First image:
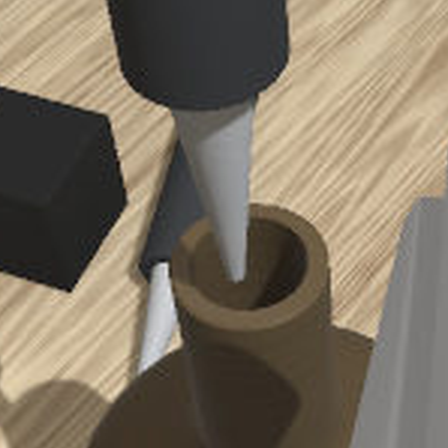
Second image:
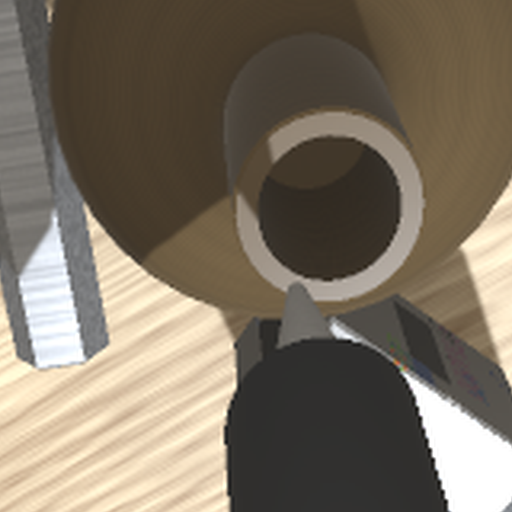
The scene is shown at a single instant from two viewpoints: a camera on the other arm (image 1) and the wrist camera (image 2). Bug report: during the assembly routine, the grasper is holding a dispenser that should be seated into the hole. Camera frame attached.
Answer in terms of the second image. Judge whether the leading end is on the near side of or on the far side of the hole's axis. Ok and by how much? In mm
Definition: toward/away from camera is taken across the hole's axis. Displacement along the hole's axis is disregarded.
4.8 mm to the far side

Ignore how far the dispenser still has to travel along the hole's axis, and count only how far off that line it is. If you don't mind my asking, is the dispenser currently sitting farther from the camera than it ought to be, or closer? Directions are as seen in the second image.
farther

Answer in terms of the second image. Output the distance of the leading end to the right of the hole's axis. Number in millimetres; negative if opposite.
-4.7

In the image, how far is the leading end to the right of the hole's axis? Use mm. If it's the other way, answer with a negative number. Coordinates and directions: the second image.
-4.7
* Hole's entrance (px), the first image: [248, 262]
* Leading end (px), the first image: [236, 274]
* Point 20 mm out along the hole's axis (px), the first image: [234, 145]
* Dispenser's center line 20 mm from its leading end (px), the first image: [218, 151]
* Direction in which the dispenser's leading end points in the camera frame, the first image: [0.00, 0.65, 0.76]
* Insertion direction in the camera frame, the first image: [0.00, 0.65, 0.76]
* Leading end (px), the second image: [296, 291]
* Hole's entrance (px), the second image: [329, 209]
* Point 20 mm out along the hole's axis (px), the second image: [347, 276]
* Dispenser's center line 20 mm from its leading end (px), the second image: [310, 369]
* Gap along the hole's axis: 6.4 mm
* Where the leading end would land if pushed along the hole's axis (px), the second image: [292, 270]
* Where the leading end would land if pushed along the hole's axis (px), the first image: [240, 309]

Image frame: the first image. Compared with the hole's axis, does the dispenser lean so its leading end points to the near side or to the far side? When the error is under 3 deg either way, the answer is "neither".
neither
